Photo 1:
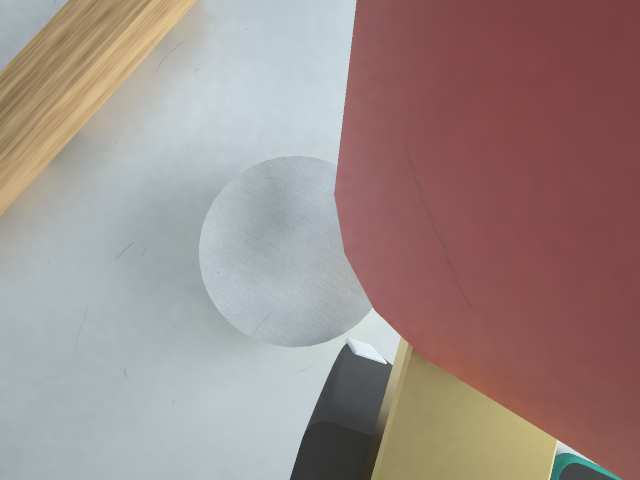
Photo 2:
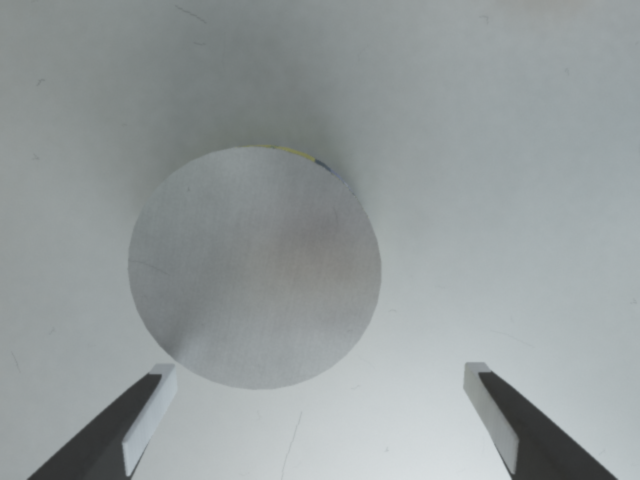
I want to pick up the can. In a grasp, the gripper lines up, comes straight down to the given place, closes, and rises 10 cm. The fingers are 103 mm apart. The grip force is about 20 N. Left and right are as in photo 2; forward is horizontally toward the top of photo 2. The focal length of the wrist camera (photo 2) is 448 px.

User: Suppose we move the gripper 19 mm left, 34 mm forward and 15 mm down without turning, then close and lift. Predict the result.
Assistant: It's held firmly, and lifts cleanly.

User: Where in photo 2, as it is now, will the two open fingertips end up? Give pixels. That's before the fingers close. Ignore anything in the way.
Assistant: [131, 274] and [406, 272]

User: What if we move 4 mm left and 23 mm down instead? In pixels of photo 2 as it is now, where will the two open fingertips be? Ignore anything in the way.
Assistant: [183, 347] and [435, 346]
